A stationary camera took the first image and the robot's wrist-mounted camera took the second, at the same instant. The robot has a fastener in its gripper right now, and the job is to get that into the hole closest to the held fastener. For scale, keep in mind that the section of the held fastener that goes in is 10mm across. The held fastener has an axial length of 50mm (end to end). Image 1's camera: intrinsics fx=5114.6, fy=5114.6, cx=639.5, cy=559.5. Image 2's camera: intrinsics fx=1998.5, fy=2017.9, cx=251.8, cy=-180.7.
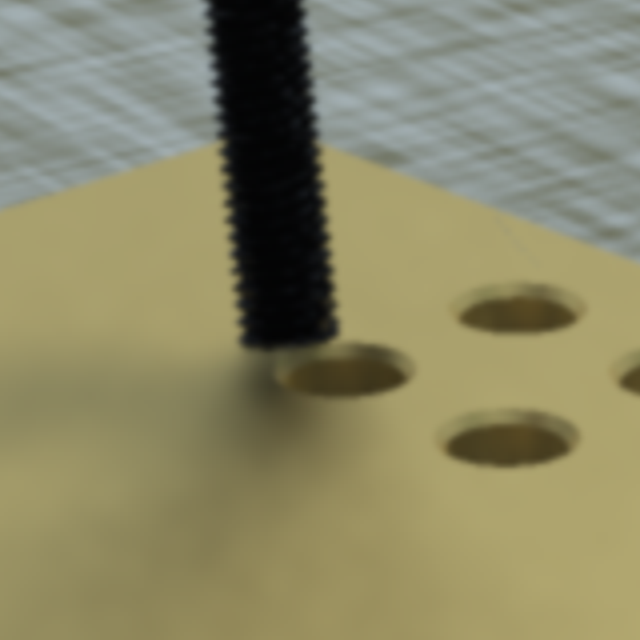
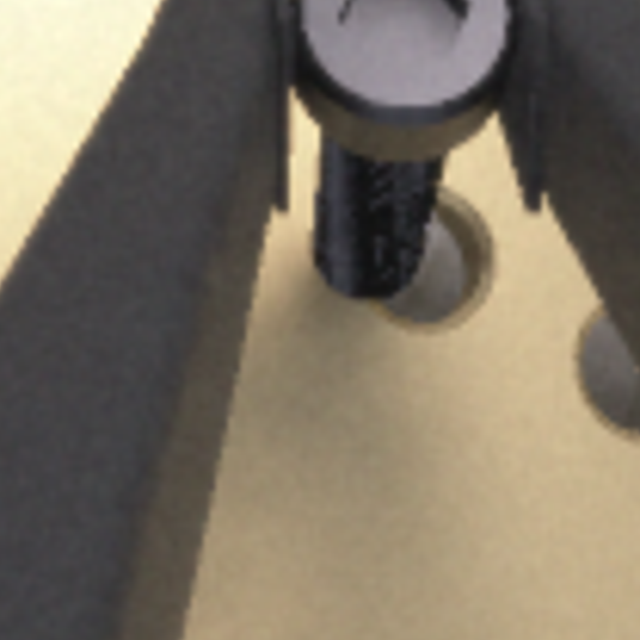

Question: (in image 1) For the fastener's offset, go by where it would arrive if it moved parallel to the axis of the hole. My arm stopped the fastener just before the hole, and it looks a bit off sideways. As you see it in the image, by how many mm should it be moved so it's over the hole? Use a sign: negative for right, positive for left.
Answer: -5.1 mm
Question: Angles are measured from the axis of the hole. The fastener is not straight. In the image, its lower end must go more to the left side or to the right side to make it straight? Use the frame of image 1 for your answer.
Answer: left
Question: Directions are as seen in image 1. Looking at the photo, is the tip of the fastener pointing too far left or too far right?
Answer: It's pointing too far right.
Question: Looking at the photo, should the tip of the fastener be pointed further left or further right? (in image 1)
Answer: It should be pointed further left.
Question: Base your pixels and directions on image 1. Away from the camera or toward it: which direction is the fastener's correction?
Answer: Toward the camera.
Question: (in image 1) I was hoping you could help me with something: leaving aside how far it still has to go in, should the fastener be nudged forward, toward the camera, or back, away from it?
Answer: forward
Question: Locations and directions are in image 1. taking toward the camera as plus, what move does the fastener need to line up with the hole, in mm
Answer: +2.6 mm
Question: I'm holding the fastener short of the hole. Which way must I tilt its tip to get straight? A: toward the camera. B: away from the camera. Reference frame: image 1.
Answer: B
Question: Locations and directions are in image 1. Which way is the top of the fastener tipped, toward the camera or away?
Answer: away
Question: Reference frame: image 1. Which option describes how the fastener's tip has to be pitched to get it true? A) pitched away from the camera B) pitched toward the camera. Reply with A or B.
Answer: A
